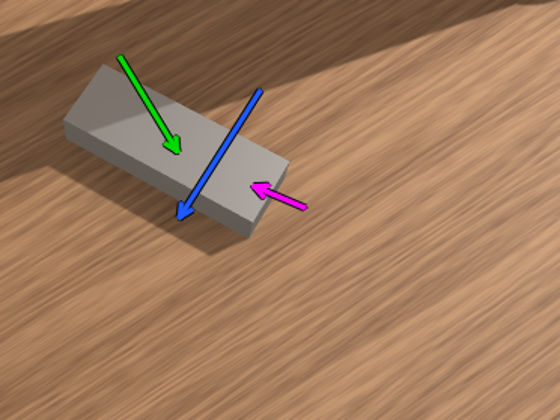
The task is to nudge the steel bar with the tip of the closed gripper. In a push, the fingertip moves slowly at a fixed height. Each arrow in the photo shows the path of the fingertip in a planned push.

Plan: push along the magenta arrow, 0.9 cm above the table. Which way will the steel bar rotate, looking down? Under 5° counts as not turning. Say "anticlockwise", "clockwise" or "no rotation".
no rotation

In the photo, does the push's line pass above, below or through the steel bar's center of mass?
Through it
